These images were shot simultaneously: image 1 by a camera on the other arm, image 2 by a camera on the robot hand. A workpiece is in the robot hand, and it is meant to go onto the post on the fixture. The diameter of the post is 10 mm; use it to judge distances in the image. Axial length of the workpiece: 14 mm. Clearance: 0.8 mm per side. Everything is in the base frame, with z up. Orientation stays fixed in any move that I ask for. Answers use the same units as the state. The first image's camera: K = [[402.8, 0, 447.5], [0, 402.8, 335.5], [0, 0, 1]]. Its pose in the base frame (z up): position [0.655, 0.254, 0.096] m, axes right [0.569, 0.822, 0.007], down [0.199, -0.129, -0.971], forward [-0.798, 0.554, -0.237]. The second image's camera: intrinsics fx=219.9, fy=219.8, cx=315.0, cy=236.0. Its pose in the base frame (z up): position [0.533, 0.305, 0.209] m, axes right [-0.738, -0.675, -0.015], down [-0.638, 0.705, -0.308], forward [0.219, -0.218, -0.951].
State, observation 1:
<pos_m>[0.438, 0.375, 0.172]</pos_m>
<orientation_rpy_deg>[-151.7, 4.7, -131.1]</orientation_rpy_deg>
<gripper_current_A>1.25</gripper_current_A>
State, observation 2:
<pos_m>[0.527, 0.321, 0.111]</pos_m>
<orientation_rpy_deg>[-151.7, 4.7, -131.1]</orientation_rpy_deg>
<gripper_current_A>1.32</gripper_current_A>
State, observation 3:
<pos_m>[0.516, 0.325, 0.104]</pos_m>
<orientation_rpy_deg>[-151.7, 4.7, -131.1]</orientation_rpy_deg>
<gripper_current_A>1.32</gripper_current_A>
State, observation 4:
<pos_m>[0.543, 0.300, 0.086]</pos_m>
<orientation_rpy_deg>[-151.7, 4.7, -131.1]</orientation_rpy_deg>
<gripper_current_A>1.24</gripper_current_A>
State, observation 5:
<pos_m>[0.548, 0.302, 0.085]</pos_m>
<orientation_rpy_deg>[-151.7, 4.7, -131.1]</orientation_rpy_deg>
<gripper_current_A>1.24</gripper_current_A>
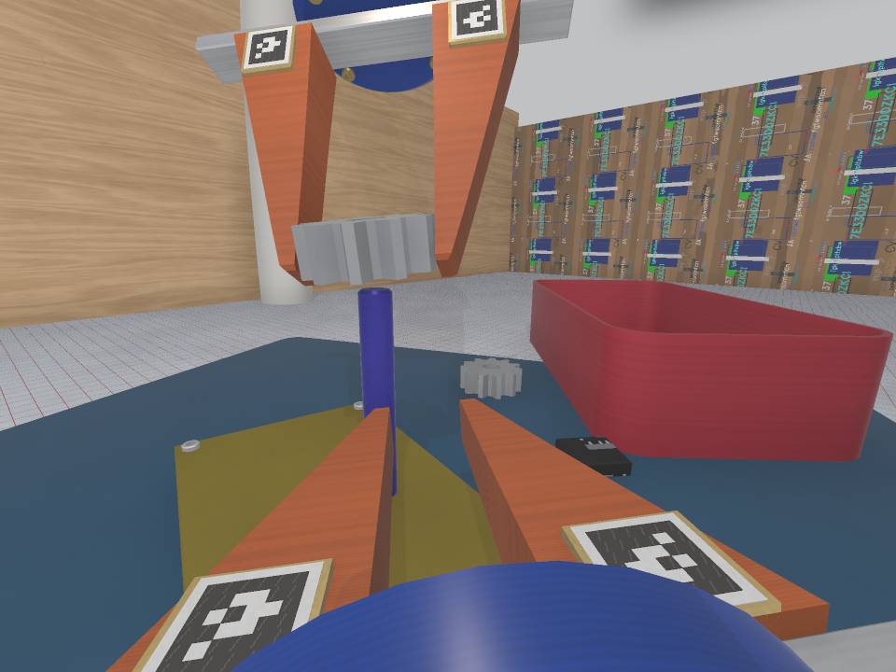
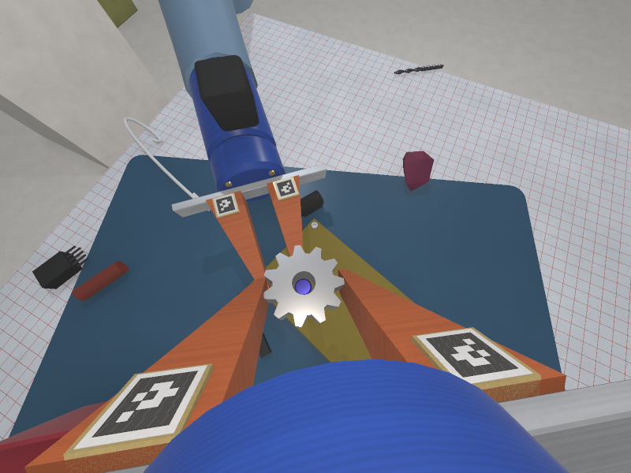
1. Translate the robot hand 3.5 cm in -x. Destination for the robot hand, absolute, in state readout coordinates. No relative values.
[0.513, 0.302, 0.085]

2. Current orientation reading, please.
[-151.7, 4.7, -131.1]
